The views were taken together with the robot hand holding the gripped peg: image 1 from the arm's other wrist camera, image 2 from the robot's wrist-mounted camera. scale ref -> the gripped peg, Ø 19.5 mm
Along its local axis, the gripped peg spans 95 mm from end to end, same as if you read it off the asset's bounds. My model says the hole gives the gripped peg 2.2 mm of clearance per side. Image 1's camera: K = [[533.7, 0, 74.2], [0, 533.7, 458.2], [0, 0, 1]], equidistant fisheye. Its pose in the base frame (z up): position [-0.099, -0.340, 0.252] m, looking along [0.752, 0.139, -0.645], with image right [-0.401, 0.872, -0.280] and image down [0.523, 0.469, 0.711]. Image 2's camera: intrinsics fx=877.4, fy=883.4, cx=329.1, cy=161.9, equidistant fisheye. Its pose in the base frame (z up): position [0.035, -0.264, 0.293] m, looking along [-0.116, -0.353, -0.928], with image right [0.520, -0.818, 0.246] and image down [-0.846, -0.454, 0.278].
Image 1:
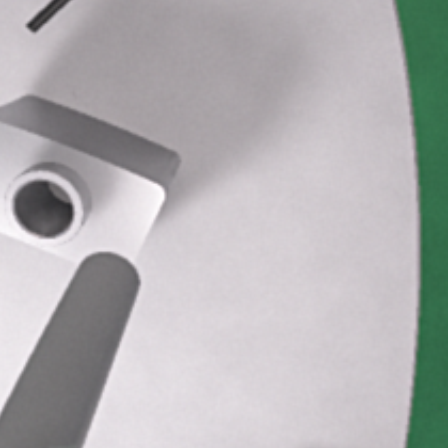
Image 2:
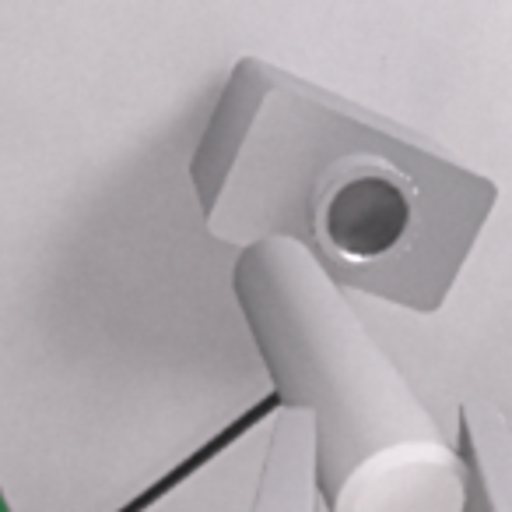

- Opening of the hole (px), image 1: (42, 209)
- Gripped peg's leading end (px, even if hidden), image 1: (109, 276)
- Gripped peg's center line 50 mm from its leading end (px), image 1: (60, 385)
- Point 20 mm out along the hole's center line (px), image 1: (24, 228)
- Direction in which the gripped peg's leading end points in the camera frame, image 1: [0.27, -0.75, 0.60]
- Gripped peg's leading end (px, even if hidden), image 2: (273, 273)
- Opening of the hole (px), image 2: (368, 219)
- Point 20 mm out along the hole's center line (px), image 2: (389, 244)
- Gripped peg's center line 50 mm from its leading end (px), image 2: (326, 368)
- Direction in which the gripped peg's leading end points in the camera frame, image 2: [-0.25, -0.22, 0.94]
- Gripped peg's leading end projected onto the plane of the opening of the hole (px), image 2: (242, 209)
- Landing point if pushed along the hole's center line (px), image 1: (137, 223)
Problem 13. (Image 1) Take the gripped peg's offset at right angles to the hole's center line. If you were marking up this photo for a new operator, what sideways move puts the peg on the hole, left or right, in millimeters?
Left, 37 mm
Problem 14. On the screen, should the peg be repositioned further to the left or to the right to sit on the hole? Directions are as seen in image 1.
It should be repositioned further to the left.
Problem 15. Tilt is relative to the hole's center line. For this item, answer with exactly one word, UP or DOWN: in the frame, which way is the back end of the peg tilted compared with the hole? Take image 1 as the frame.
DOWN
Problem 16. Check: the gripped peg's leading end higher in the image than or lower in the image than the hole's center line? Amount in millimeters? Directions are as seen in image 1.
Lower, 1 mm
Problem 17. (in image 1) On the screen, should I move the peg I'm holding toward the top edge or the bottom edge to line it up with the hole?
top
